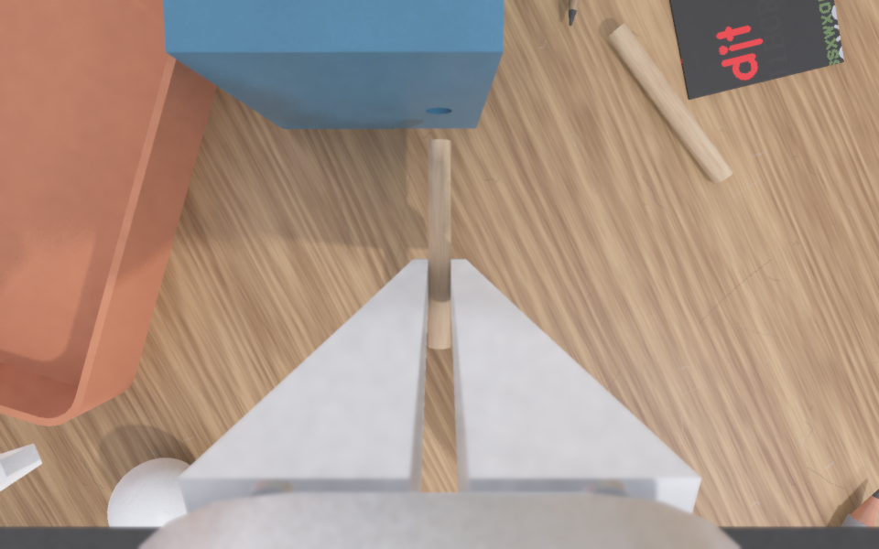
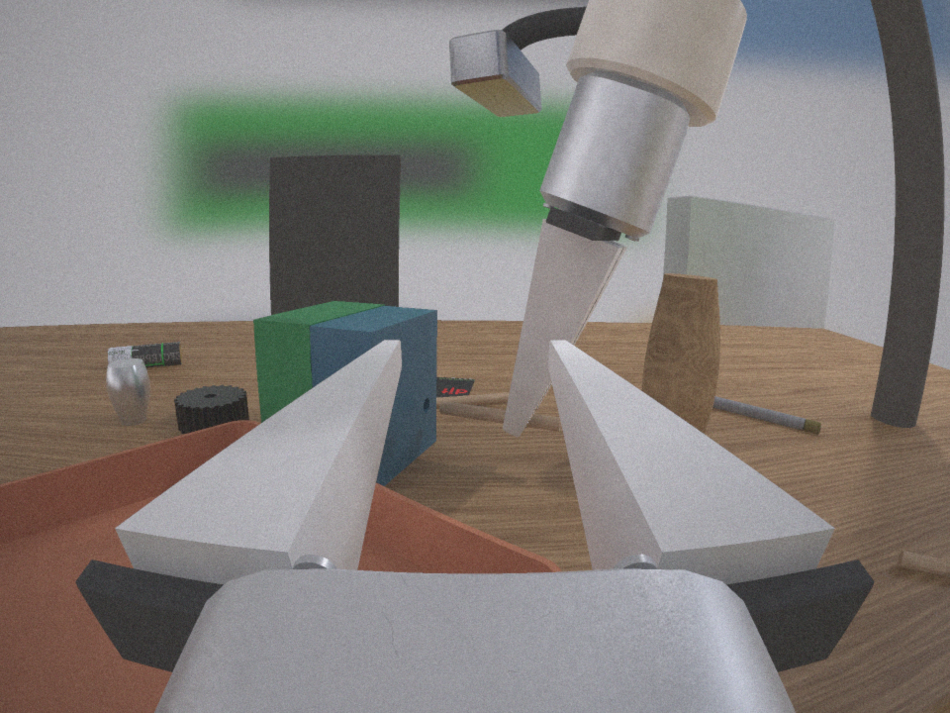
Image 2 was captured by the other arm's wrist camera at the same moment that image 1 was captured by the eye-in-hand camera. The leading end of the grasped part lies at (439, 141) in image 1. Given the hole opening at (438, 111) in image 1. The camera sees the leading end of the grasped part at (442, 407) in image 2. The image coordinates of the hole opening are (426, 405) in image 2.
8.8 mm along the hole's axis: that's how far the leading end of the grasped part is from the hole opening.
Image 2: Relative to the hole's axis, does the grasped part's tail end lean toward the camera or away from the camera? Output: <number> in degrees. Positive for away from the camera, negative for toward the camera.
0

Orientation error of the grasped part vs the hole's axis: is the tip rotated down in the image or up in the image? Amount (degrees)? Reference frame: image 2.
0 degrees

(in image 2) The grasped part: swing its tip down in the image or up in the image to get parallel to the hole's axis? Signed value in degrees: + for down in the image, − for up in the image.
0

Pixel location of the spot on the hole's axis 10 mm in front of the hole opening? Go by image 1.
(438, 145)

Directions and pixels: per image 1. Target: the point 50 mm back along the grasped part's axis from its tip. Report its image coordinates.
(439, 307)

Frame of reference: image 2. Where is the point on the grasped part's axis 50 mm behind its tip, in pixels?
(536, 421)

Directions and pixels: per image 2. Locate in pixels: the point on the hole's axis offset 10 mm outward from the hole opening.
(444, 408)

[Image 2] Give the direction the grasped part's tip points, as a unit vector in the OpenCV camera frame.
[-0.94, -0.11, 0.32]

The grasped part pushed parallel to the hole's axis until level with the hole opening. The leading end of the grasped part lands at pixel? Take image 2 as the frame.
(426, 405)

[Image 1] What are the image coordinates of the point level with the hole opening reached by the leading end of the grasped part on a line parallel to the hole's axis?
(439, 110)
